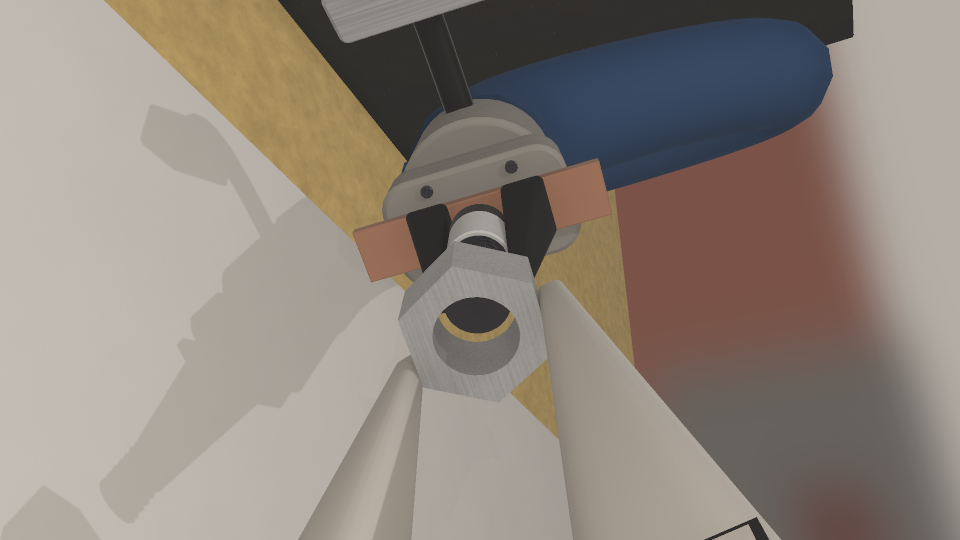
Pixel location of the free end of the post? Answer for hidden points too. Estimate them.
(477, 303)
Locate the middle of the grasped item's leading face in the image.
(476, 306)
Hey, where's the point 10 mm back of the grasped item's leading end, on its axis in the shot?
(476, 323)
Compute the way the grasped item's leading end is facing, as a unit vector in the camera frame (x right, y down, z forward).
[0.00, -0.37, 0.93]
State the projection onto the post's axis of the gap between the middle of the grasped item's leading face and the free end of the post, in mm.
17.6
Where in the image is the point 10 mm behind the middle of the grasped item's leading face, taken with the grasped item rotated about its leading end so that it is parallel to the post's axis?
(475, 322)
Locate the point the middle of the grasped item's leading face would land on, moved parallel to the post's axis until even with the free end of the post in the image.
(477, 280)
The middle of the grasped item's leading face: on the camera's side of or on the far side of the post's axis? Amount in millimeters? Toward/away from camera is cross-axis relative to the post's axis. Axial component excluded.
6.8 mm to the camera's side
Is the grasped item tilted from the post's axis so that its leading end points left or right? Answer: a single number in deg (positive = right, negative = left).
-1
